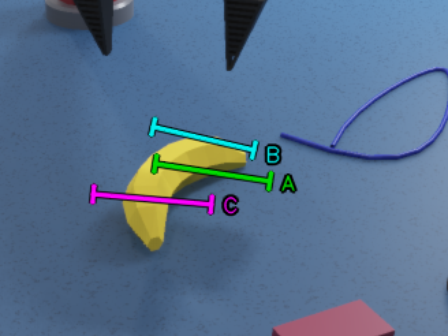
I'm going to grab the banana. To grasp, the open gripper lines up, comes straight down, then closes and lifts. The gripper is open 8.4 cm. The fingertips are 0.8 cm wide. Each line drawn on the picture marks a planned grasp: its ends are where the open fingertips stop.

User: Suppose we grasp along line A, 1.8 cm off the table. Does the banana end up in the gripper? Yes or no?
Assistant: No
